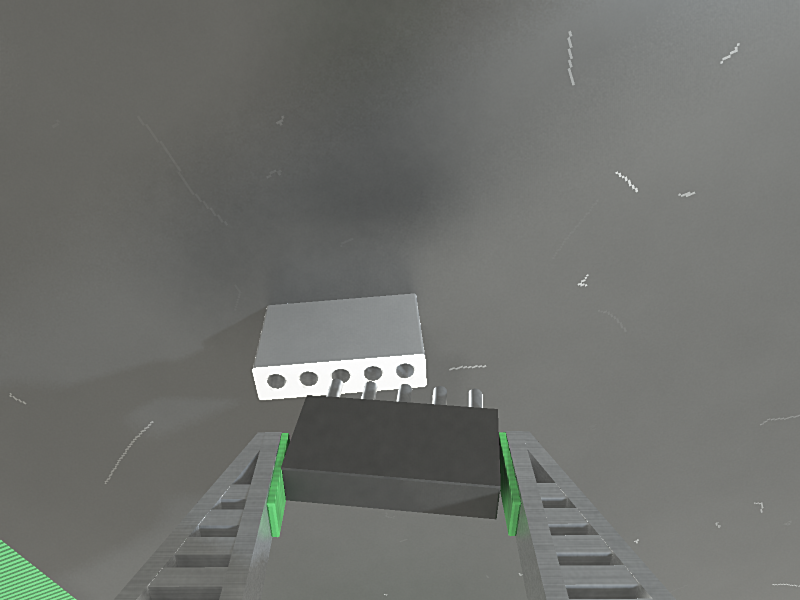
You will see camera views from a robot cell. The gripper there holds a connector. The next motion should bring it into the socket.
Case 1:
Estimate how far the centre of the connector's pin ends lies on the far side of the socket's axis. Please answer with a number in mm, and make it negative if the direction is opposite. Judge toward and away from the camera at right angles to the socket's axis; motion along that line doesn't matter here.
-5

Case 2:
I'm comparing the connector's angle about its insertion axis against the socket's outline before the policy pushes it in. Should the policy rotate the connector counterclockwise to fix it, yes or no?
Yes.

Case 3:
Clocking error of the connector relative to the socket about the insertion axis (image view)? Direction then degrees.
CW 4 deg

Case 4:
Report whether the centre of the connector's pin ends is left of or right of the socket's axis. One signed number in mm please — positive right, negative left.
15

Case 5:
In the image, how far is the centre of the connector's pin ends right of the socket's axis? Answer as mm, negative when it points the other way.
15

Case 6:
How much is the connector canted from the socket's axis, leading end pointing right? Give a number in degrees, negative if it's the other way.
9

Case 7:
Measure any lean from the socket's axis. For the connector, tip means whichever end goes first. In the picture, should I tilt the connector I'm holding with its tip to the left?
Yes
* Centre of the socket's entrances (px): (340, 377)
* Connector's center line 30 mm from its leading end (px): (389, 489)
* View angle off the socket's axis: 39 degrees
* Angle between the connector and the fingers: 7 degrees
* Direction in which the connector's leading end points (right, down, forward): [0.11, -0.52, 0.84]
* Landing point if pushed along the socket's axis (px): (402, 360)
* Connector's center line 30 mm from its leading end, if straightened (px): (415, 490)
